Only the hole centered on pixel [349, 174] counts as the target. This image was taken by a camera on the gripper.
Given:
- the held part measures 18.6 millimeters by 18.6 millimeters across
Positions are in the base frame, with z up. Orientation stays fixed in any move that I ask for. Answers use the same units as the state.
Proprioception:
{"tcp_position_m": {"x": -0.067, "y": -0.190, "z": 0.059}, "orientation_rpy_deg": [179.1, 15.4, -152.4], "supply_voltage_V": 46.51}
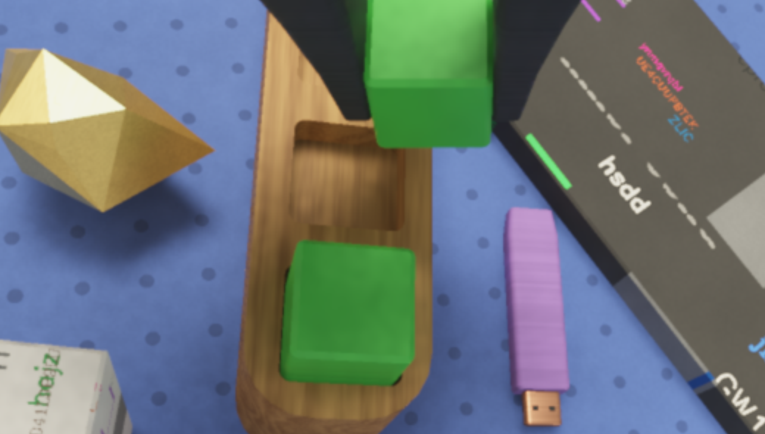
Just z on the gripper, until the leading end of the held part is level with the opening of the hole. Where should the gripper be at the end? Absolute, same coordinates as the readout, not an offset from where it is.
{"x": -0.067, "y": -0.190, "z": 0.044}
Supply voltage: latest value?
46.51 V
